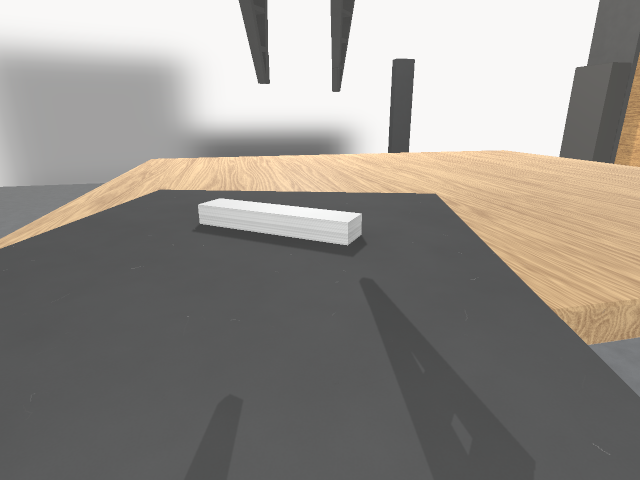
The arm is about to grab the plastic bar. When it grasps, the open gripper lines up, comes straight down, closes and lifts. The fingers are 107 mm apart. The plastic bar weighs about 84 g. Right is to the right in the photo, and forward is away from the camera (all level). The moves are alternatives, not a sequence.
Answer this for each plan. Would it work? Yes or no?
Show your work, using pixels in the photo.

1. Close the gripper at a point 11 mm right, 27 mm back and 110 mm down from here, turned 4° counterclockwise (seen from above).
Open fingertips: (286, 238) and (342, 208)
Their height above the table: 11 mm
Way in: clear.
The fingers overlap it by 8 mm from their tips.
Width at the pads: 31 mm
Once gripped, the pads press on it head-on.
Weight: about 84 g
Center of mass: (276, 218), 42 mm horizontally from the middle of where it's gripped
The pads can hold that.
Answer: Yes

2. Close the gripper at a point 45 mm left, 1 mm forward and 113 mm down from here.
Open fingertips: (218, 232) and (290, 206)
Their height above the table: 8 mm
Way in: clear.
The fingers overlap it by 11 mm from their tips.
Width at the pads: 31 mm
Once gripped, the pads press on it head-on.
Weight: about 84 g
Center of mass: (276, 218), 20 mm horizontally from the middle of where it's gripped
The pads can hold that.
Answer: Yes

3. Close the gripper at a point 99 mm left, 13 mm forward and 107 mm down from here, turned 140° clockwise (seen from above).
Open fingertips: (209, 197) and (198, 222)
Their height above the table: 14 mm
Way in: clear.
The fingers overlap it by 5 mm from their tips.
They only catch its edge, so the first finger pushes it aside.
Answer: No

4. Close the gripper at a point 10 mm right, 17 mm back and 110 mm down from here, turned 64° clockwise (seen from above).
Open fingertips: (258, 218) and (378, 220)
Their height above the table: 11 mm
Way in: a finger hits the plastic bar at (256, 211).
Answer: No

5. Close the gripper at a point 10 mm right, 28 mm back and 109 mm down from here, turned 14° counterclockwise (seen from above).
Open fingertips: (297, 239) and (332, 207)
Their height above the table: 12 mm
Way in: clear.
The fingers overlap it by 7 mm from their tips.
Width at the pads: 33 mm
Once gripped, the pads press on it about 10° from head-on.
Weight: about 84 g
Center of mass: (276, 218), 43 mm horizontally from the middle of where it's gripped
The pads can hold that.
Answer: Yes
